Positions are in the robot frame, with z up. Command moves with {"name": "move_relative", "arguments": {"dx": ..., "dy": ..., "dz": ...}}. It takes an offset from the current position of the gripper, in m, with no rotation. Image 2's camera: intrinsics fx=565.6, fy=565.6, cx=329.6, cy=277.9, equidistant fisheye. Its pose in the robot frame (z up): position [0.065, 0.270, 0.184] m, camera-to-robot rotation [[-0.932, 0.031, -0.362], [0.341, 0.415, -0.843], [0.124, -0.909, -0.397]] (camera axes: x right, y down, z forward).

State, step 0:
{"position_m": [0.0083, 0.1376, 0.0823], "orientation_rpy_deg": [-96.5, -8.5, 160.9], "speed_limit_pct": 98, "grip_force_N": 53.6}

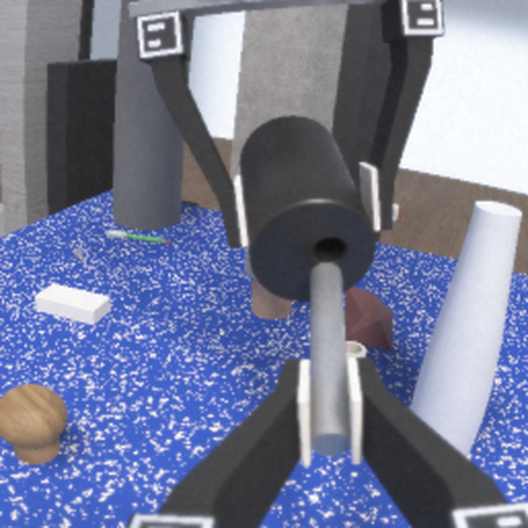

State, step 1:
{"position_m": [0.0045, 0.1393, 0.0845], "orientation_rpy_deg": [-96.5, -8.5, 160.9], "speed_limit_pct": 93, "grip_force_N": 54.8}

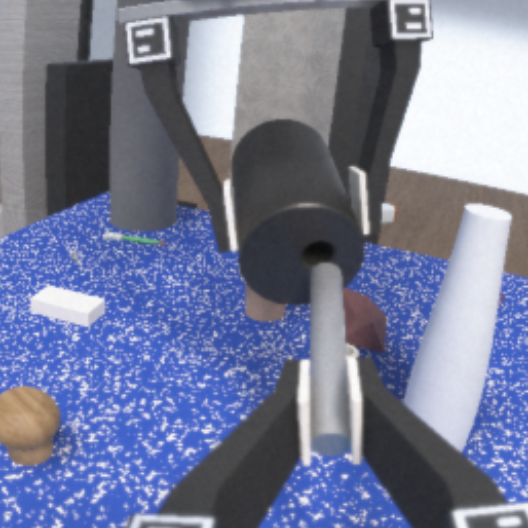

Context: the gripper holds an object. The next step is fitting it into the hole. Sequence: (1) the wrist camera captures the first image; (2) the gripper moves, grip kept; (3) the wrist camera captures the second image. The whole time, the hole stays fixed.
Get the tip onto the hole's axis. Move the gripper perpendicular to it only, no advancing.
{"name": "move_relative", "arguments": {"dx": 0.0022, "dy": 0.0006, "dz": 0.0033}}
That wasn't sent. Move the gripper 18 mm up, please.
{"name": "move_relative", "arguments": {"dx": 0.0000, "dy": 0.0000, "dz": 0.0180}}
